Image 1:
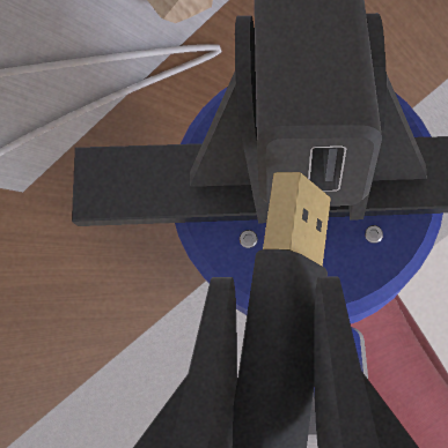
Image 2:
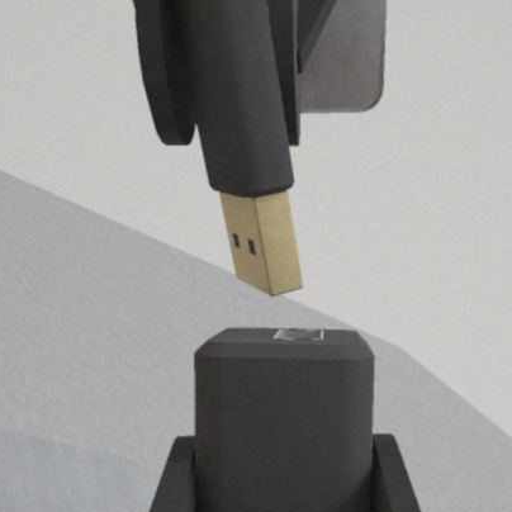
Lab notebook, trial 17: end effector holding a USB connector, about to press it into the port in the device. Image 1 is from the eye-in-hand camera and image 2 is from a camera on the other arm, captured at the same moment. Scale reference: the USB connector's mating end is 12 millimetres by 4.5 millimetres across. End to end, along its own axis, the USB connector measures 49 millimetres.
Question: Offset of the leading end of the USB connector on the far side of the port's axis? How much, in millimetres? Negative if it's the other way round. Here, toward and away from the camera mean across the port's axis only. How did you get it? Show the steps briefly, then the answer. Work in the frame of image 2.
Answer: Image 2: tip at (268, 283), port at (300, 334)
Image 1: tip at (303, 185), port at (326, 169)
Let g be the gap along the axis, d the offset away from image 2's camera, and s the offset to the right in image 2
s ≈ -3.9 mm
In image 2 it looks 6.4 mm out along the axis: 1.0 g + 0.09 d = 6.4
In image 1 it looks 2.1 mm out along the axis: 0.83 g - 0.56 d + 0.03 s = 2.1
Solving: g = 6.0 mm, d = 4.9 mm
Answer: 4.9
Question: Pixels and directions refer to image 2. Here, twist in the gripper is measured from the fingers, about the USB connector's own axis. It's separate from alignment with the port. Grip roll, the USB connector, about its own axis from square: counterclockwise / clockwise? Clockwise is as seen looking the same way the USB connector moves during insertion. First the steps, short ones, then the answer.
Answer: Across its tip, its midline runs from (252, 288) to (284, 279)
Square in the fingers, that would run from (251, 286) to (286, 281)
So it's rolled about 27° counterclockwise
Answer: counterclockwise
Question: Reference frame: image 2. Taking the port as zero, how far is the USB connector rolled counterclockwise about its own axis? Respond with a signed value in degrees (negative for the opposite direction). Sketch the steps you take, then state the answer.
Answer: Across its tip, its midline runs from (252, 288) to (284, 279)
Matched to the port, that would run from (251, 286) to (286, 281)
So it's rolled about 26° counterclockwise
Answer: 26
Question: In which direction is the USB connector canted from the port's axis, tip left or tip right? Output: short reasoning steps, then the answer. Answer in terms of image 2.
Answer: Tip at (268, 283)
30 mm back along its center line: (221, 23)
If it were straight, that would be at (270, 34)
The difference has a component of 46.2 px left
At about 8.73 px/mm, that's 46.2 / 8.73 = 5.3 mm
Its back end leans asin(5.3 / 30) = 10° that way, so its tip points right
Answer: right
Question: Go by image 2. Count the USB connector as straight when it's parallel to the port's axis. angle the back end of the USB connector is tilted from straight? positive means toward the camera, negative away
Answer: +15°
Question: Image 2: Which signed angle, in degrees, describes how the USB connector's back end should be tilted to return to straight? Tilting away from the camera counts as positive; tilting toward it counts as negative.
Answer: +15°
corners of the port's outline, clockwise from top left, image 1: (312, 147), (344, 147), (338, 189), (308, 190)
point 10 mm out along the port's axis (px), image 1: (330, 222)
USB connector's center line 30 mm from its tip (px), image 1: (277, 381)
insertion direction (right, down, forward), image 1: [-0.07, -0.88, 0.47]
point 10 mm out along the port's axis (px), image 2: (301, 251)
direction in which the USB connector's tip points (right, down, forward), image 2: [0.13, 0.91, 0.41]
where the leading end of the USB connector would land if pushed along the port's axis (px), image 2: (268, 330)
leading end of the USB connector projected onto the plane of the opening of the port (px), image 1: (301, 153)
